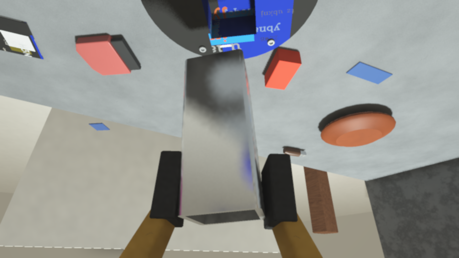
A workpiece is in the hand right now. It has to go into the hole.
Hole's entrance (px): (230, 16)
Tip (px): (219, 74)
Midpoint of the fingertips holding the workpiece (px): (225, 162)
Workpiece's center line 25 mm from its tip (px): (221, 112)
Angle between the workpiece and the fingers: 4°
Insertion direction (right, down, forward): [0.01, -0.88, 0.47]
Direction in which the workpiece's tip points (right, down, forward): [-0.06, -0.87, 0.48]
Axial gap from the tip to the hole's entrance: 44 mm
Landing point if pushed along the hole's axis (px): (221, 21)
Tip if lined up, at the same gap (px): (229, 69)
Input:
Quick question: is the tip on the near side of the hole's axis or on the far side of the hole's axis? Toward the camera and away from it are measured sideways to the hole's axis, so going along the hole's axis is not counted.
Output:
Far side
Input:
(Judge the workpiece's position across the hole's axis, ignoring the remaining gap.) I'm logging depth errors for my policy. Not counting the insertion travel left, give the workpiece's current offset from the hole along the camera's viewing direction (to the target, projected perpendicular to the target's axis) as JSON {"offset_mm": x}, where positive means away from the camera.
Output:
{"offset_mm": 4}
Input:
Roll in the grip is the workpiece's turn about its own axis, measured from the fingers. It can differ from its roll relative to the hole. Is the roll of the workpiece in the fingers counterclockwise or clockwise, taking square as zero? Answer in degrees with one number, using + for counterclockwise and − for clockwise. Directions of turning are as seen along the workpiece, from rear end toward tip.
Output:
13
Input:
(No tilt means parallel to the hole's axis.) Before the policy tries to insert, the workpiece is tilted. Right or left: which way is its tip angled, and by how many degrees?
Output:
Left, 4 degrees
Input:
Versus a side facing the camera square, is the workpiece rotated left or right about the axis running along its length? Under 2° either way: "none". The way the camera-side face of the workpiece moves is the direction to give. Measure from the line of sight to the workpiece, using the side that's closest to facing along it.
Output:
Left
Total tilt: 4°
